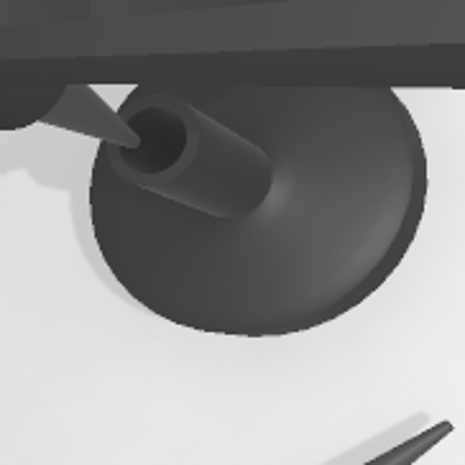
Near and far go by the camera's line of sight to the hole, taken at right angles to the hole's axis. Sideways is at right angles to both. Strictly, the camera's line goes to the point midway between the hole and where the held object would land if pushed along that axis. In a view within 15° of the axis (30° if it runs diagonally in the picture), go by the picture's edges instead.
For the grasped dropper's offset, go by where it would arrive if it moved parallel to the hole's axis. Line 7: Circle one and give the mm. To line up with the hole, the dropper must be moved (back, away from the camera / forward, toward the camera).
Forward, toward the camera, 2 mm

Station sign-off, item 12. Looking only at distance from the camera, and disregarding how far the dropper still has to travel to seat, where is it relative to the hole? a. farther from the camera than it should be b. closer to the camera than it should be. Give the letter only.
a

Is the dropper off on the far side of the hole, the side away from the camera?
Yes

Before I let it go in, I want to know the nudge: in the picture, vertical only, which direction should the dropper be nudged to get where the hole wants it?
Up

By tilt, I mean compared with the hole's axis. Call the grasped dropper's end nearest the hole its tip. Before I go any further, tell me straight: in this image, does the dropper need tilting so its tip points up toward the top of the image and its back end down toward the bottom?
Yes

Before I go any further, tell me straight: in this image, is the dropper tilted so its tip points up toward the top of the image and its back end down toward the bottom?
No
